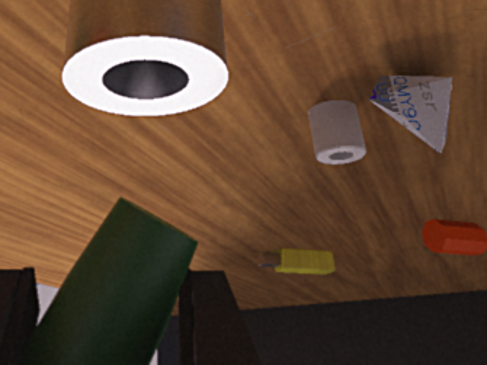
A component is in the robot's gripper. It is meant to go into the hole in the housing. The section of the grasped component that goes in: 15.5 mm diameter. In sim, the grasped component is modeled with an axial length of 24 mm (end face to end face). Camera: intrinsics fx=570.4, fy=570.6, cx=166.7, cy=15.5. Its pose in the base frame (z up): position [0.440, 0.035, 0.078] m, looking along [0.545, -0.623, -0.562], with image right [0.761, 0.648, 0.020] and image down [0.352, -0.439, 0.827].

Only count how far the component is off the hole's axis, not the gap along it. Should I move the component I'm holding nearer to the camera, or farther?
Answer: I should move it farther.
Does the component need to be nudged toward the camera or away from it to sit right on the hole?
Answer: Away from it
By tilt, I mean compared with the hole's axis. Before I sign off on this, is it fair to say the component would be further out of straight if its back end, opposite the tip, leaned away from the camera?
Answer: Yes
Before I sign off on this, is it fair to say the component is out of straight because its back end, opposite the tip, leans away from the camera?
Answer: Yes
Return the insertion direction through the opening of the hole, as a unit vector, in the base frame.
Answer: [0.00, 0.00, -1.00]
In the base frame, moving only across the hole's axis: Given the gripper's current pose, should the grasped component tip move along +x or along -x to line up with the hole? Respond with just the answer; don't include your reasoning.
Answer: +x
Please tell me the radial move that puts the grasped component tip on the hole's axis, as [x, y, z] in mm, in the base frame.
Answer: [1.7, -5.3, 0.0]
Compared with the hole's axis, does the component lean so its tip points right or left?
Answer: Right
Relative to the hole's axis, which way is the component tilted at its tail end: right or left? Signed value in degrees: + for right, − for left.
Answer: -29
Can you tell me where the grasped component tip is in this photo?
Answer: (158, 219)
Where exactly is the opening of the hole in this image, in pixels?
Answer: (145, 80)
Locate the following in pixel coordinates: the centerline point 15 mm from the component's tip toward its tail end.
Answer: (106, 319)
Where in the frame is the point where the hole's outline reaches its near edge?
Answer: (145, 58)
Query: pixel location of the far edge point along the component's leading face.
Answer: (163, 219)
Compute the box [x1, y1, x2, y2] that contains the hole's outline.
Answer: [101, 58, 189, 100]
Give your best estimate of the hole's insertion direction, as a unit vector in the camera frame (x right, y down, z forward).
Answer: [-0.02, -0.83, 0.56]
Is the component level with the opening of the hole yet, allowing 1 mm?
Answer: No
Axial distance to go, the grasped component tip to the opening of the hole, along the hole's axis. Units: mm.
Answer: 25 mm
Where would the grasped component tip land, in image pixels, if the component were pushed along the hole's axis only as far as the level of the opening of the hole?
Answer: (157, 66)
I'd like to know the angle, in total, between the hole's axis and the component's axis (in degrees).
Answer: 34
